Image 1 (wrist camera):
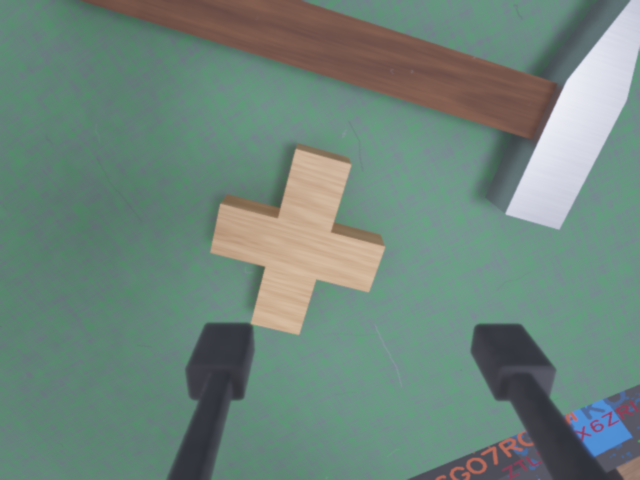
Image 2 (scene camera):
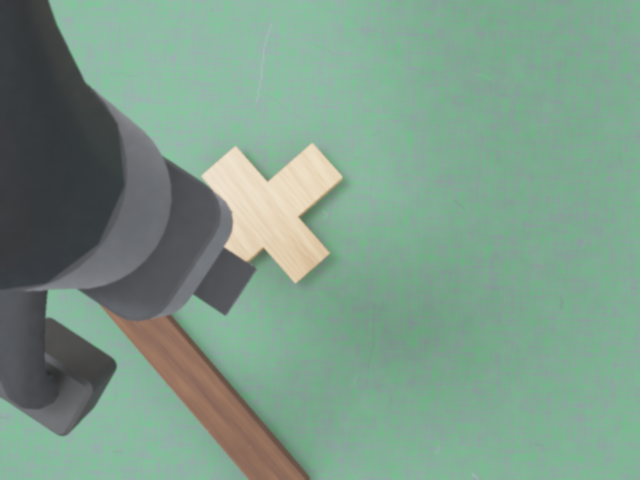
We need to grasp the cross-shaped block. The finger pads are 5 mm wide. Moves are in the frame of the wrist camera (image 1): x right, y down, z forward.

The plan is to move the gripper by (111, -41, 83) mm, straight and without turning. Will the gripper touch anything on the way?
No.

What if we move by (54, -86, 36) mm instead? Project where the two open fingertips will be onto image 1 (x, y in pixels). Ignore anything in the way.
(451, 28) and (610, 29)

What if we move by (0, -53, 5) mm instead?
(257, 106) and (463, 107)

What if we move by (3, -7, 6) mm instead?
(269, 302) and (474, 302)
